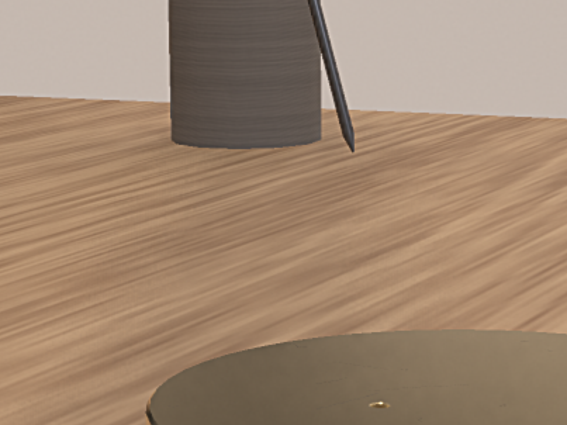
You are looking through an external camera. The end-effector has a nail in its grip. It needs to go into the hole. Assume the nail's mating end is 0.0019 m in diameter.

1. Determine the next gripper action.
Tilt the nail's top 15 degrees right and 15 degrees closer to the camera, pivoting on its leading end. Shift the nail 4.3 mm right and 1.0 mm closer to the camera. Then guide it straight in.

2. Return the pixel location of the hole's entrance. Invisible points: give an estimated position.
(380, 405)

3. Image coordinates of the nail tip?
(353, 152)

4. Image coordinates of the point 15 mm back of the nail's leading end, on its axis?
(329, 63)

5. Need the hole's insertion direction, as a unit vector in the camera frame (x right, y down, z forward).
[0.01, 0.99, 0.17]

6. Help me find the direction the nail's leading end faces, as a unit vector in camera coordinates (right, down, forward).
[0.24, 0.96, -0.10]

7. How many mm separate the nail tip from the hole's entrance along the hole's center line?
41.2 mm

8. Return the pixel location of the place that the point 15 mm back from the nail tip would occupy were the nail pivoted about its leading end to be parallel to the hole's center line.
(353, 58)

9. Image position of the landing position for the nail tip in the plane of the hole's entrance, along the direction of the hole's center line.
(353, 403)
